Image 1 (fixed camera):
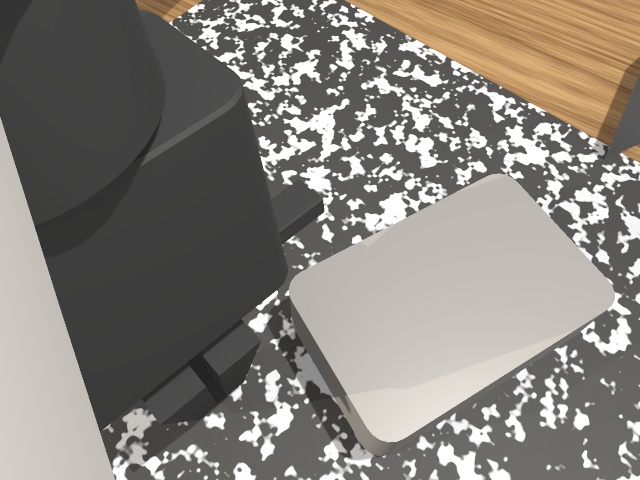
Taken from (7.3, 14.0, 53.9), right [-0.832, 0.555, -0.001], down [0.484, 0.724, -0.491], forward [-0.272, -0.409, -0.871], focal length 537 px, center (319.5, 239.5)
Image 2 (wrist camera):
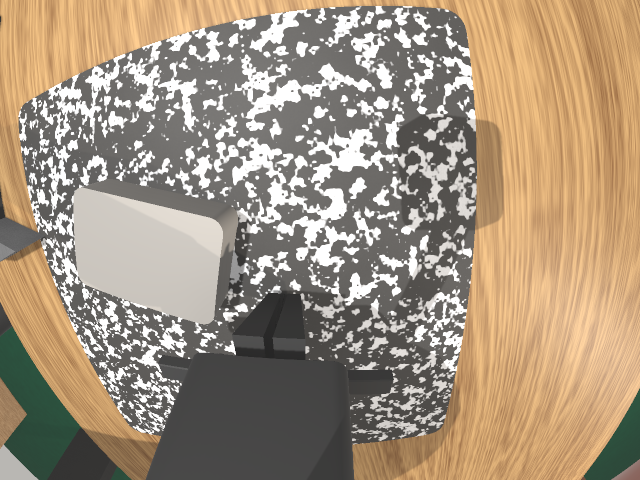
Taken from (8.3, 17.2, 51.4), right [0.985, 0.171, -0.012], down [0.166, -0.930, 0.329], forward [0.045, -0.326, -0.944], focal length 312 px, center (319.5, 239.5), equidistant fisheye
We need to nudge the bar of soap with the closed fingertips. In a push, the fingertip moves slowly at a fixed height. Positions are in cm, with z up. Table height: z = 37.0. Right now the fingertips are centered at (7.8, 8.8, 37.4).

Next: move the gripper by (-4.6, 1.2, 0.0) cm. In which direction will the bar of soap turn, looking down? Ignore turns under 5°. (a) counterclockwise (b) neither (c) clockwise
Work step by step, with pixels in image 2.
The push goes from (284, 300) to (201, 263).
In image 2, it goes mostly left.
The center of mass is at (149, 247). Projected to the push's height, it's at (156, 241).
The push's line passes through the center of mass.
Pushing left, through the center of mass, slides it with almost no turn.
Answer: b
